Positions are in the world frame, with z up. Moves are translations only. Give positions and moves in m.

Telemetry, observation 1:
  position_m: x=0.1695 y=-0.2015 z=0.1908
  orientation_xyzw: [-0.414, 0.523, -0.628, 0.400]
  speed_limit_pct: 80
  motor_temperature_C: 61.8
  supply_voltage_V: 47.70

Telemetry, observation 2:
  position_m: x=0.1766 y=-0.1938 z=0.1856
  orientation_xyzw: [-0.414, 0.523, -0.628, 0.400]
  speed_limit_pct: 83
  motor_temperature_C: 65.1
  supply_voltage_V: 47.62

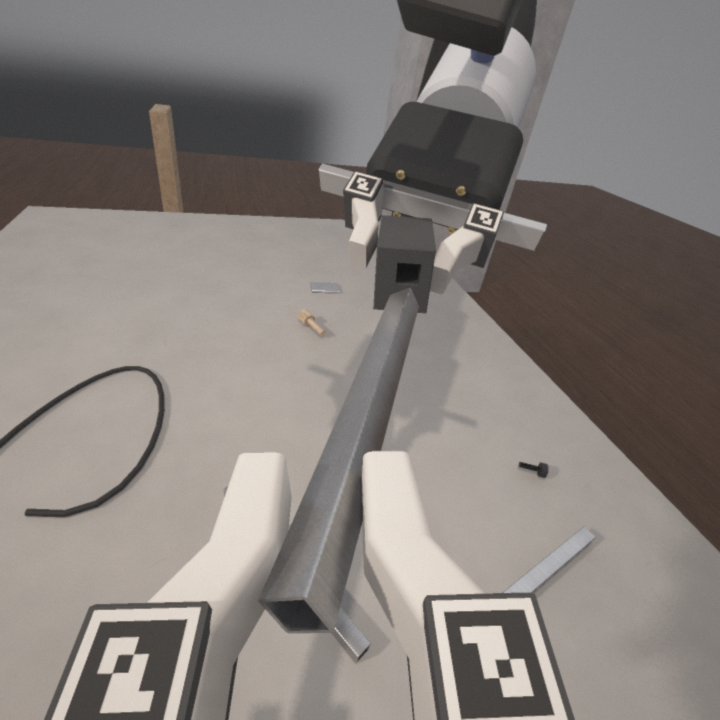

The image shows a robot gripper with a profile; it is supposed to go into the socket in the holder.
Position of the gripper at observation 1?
x=0.1695 y=-0.2015 z=0.1908

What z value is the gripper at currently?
0.1856

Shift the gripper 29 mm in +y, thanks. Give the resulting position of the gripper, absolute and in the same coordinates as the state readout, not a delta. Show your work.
Now at x=0.1766 y=-0.1938 z=0.1856
Move by x=0.0000 y=0.0290 z=0.0000
x: 0.1766 + 0.0000 = 0.1766
y: -0.1938 + 0.0290 = -0.1648
z: 0.1856 + 0.0000 = 0.1856
So: x=0.1766 y=-0.1648 z=0.1856
